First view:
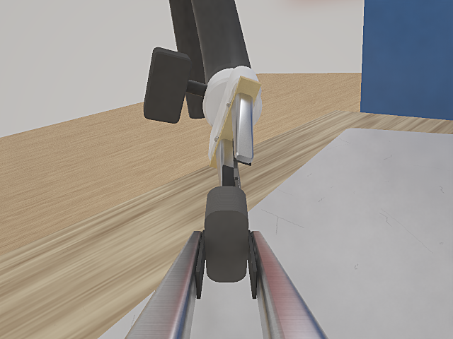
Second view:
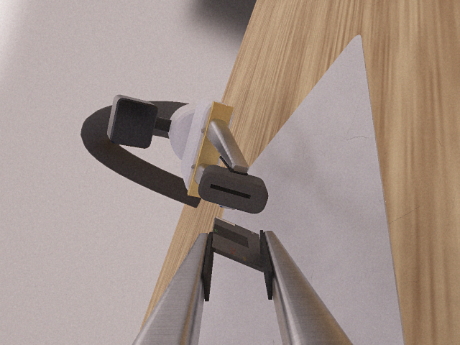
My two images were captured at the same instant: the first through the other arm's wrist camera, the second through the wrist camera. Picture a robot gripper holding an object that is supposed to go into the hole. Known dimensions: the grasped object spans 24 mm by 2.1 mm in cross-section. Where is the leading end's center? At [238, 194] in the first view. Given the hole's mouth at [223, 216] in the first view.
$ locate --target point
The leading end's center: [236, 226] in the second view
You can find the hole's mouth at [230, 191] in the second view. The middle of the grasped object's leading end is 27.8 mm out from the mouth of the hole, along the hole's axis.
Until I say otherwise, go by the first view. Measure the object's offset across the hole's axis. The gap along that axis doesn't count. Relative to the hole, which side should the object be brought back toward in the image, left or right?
Left
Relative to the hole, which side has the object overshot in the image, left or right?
Right
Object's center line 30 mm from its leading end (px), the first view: [237, 169]
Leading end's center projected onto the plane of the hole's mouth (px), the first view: [240, 225]
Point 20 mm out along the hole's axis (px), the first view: [224, 193]
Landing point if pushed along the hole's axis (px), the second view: [235, 206]
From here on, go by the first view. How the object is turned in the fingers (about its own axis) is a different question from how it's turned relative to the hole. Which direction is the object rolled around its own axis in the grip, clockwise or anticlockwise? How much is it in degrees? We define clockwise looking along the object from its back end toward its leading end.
Clockwise, 27°
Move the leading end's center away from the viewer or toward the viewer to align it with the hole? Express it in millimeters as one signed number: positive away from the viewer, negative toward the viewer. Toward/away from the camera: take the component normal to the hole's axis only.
-6
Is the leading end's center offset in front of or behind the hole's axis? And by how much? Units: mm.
Behind, 6 mm
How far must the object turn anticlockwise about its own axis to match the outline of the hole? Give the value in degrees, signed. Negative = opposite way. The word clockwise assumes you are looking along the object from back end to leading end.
8
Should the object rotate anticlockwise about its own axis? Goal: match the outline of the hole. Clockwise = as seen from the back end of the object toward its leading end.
Yes
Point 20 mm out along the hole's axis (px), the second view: [230, 203]
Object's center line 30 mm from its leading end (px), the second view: [237, 257]
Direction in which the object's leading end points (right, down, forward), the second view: [0.00, -0.25, 0.97]
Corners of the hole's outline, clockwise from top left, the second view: [211, 183], [251, 195], [249, 199], [209, 187]
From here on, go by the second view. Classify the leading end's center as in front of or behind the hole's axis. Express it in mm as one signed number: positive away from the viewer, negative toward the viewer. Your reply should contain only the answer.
10
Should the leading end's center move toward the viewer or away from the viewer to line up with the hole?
Toward
